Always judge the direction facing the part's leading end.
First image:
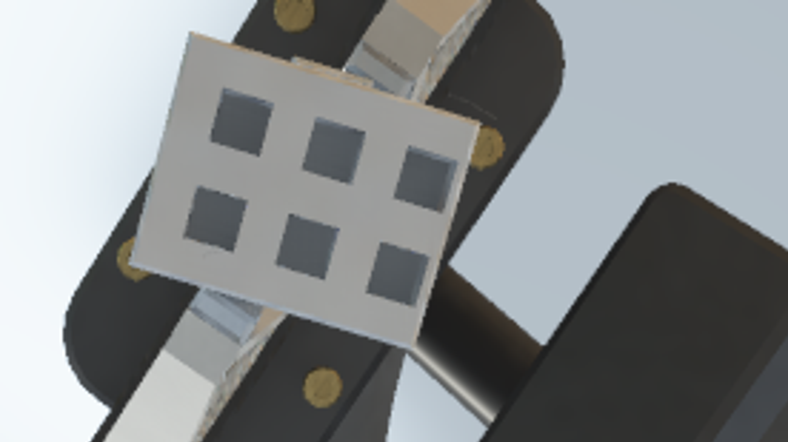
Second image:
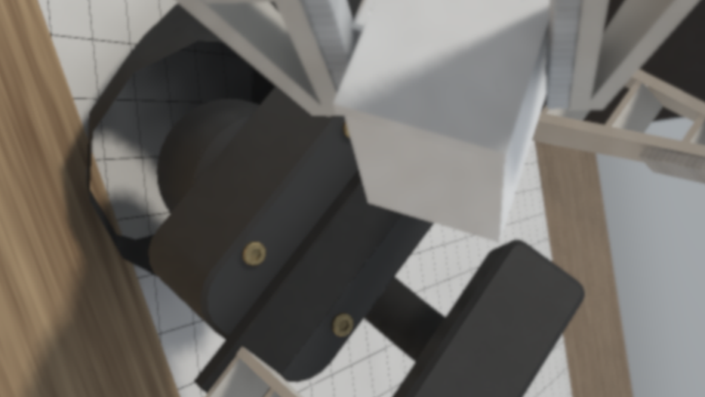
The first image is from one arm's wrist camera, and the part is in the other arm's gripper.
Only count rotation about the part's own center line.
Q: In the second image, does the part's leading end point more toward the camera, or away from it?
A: Away
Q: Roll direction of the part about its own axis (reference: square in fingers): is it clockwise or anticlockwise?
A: Anticlockwise
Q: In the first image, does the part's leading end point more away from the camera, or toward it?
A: Toward
